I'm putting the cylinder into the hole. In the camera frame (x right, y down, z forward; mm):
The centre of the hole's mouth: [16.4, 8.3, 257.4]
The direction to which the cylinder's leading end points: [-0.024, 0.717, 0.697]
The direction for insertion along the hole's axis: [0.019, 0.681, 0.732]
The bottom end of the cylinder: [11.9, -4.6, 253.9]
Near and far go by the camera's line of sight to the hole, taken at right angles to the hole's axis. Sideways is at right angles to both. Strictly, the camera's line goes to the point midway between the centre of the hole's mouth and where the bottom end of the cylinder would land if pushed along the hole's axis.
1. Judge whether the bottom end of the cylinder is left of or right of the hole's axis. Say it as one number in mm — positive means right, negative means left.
-4.7
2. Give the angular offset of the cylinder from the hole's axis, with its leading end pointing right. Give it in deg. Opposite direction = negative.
-2
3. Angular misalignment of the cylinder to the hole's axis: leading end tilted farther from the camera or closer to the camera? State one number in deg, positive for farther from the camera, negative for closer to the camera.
-3
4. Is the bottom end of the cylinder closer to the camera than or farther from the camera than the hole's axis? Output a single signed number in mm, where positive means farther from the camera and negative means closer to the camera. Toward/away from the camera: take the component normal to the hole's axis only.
6.8
